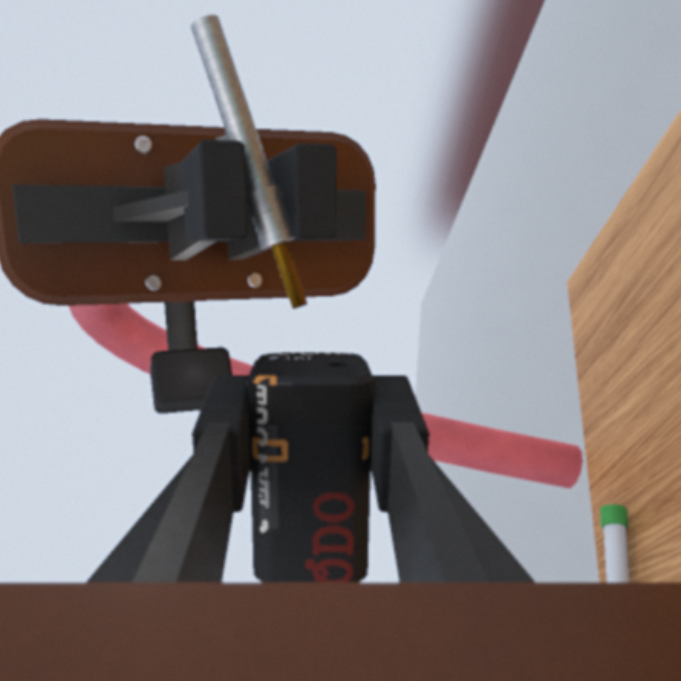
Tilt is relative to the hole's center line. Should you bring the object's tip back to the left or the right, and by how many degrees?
The left, 18.7°

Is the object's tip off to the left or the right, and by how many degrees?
The right, 18.7°

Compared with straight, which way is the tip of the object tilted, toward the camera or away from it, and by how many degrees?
Toward the camera, 4.0°

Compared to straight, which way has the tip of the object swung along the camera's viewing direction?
Toward the camera

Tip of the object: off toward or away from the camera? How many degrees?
Toward, 4.0°

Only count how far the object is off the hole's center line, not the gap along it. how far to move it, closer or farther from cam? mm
closer, 3 mm

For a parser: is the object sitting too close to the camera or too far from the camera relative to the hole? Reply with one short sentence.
It is too far from the camera.

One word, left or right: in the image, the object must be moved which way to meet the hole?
right

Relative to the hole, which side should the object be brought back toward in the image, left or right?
Right
